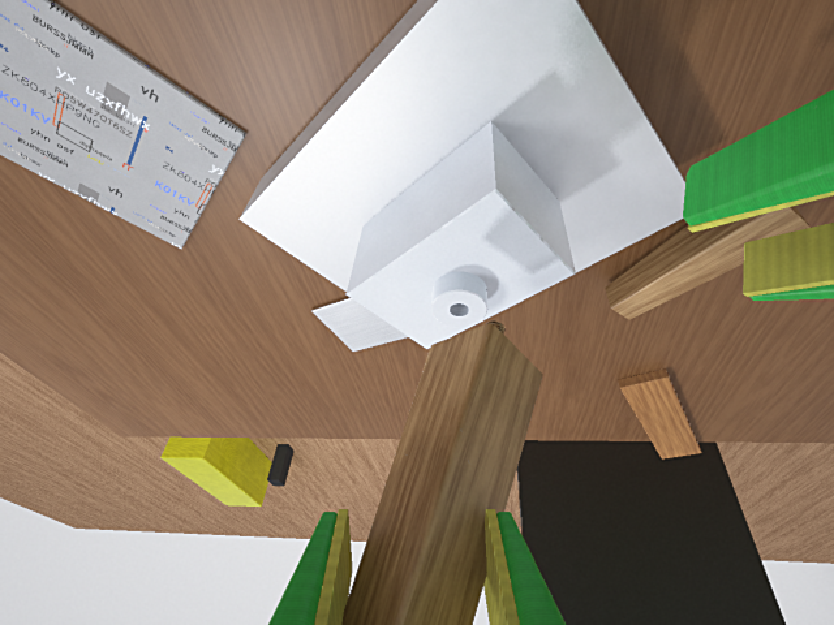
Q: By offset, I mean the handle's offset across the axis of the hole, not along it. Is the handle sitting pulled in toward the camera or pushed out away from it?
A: Pulled in toward the camera, 10.0 mm.

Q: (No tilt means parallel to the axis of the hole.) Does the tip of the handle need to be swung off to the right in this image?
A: No.

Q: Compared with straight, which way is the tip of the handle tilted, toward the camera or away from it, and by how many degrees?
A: Away from the camera, 2.3°

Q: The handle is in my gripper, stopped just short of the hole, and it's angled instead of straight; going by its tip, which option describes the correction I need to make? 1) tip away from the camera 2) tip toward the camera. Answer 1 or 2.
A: 2

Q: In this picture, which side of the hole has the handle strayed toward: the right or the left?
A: It has strayed toward the right.

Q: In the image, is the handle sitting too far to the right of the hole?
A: Yes
